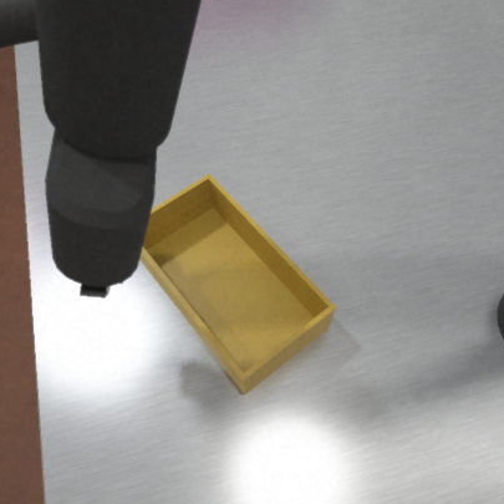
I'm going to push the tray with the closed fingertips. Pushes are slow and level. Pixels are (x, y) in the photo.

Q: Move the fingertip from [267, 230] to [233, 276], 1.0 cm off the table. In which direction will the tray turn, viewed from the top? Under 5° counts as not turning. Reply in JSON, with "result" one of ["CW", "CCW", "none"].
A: {"result": "none"}

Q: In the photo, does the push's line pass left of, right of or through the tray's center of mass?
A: Through it

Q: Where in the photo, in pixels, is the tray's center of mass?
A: [226, 281]

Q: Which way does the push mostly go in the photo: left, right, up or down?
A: down
